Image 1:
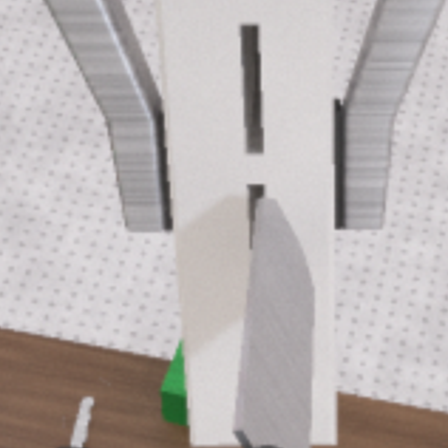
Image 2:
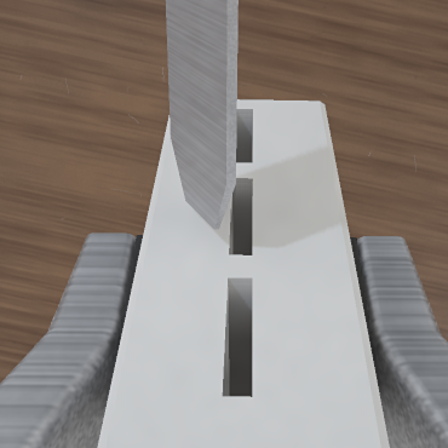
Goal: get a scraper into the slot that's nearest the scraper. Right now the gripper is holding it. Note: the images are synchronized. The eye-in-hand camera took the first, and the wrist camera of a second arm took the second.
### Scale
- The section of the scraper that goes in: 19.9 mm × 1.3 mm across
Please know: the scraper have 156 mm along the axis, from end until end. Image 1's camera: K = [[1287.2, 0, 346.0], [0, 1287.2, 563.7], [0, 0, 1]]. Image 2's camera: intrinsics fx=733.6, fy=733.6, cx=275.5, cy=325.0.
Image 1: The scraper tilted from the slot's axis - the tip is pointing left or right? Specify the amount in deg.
0°
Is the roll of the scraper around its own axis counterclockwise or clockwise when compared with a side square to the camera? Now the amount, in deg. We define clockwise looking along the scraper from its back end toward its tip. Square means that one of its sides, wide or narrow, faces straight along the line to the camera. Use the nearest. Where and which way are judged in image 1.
counterclockwise, 30°
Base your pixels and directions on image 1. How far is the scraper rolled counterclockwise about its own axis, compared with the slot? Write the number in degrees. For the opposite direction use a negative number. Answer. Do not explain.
+25
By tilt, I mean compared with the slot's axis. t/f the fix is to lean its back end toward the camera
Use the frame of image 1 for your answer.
true
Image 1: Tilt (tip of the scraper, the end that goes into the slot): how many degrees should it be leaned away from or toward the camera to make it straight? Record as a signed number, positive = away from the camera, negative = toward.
7°
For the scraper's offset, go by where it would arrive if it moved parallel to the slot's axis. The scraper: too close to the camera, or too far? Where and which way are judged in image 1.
Too close
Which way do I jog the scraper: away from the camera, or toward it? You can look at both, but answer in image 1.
away
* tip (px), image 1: [288, 224]
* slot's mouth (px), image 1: [258, 242]
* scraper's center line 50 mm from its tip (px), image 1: [278, 381]
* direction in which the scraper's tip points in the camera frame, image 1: [0.00, -0.67, 0.74]
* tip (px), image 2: [201, 214]
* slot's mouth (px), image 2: [241, 213]
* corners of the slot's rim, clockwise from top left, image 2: [232, 178], [252, 178], [252, 255], [228, 255]
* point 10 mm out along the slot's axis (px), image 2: [241, 150]
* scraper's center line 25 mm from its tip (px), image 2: [198, 23]
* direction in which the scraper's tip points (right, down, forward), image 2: [-0.04, 0.85, 0.53]
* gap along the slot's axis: 0.23 cm
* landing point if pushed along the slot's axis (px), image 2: [202, 228]
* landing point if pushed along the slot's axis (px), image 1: [288, 220]
